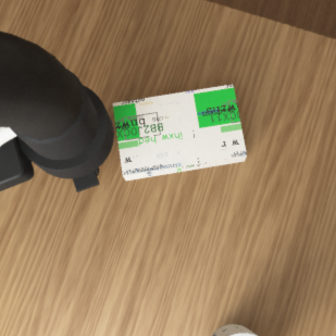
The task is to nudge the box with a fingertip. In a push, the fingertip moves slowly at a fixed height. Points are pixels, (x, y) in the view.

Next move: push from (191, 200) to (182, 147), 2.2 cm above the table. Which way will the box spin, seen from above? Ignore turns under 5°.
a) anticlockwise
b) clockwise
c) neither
c
